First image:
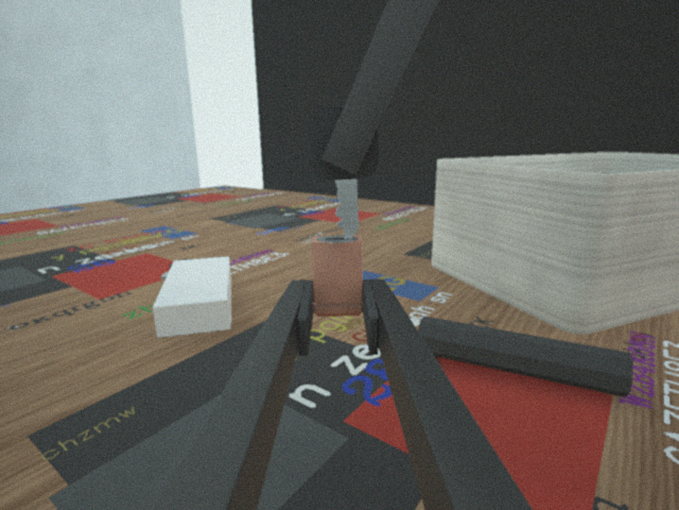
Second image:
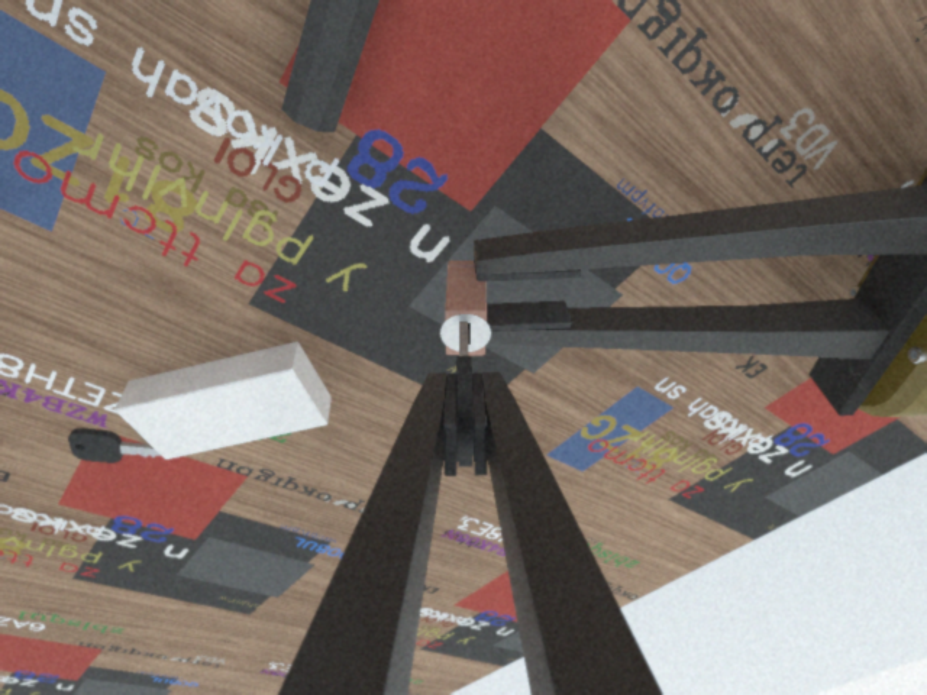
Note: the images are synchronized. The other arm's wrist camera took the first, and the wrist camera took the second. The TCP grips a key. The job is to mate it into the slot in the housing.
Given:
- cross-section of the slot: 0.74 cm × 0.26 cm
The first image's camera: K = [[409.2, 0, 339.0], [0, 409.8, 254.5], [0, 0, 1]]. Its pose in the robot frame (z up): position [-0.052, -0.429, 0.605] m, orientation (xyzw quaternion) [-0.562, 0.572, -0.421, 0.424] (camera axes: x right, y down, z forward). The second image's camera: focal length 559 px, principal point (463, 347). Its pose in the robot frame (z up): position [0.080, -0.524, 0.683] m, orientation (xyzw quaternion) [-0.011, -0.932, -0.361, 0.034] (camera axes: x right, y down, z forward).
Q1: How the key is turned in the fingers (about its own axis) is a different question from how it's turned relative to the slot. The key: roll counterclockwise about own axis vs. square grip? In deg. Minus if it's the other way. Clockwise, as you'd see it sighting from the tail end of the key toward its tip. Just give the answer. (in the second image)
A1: 0
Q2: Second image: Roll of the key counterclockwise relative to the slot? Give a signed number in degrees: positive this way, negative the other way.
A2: 1
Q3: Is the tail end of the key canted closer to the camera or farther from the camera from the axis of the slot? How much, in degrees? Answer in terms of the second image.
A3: 2° farther
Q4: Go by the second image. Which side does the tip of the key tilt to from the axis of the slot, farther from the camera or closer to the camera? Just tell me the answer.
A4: Closer
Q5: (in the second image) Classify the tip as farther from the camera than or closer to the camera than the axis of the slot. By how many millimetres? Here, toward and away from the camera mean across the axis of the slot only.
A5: 3.2 mm closer
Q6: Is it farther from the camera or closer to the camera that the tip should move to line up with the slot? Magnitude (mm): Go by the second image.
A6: 3.2 mm farther
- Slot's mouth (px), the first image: (337, 239)
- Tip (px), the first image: (347, 238)
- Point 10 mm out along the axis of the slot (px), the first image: (336, 206)
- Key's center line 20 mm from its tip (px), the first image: (344, 172)
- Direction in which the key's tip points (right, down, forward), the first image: [0.05, 0.97, 0.23]
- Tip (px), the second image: (463, 324)
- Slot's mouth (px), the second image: (465, 333)
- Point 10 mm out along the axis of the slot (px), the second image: (465, 360)
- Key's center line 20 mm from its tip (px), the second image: (464, 382)
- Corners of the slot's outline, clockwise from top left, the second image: (460, 322), (470, 322), (470, 344), (460, 344)
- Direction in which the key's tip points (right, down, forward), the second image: [-0.01, -0.70, 0.71]
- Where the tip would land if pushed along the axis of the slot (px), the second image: (463, 324)
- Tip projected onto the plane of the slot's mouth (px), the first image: (347, 238)
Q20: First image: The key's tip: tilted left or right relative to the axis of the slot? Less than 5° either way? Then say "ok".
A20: ok
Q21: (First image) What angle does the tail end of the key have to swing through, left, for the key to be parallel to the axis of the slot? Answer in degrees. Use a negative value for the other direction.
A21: -2
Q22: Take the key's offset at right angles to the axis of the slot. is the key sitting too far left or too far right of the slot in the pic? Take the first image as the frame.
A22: too far right
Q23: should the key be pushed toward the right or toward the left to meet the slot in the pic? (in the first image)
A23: toward the left
